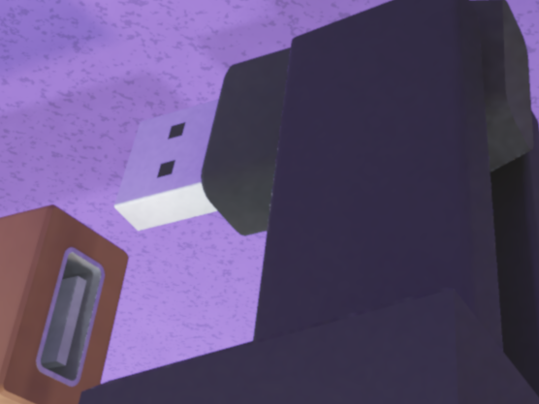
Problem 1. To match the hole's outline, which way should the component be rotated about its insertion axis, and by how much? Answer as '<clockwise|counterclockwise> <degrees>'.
counterclockwise 7.9
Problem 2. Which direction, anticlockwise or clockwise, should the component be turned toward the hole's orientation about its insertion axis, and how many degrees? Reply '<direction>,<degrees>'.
anticlockwise,7.9
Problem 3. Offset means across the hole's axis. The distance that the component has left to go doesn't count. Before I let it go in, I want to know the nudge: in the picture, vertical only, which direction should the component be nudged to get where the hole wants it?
Down
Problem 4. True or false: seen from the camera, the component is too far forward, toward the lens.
False
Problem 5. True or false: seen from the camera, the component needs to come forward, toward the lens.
True
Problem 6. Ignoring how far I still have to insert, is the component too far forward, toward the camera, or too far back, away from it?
It's too far back.
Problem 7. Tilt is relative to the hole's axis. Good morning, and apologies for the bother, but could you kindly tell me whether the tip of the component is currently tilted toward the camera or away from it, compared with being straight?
Toward
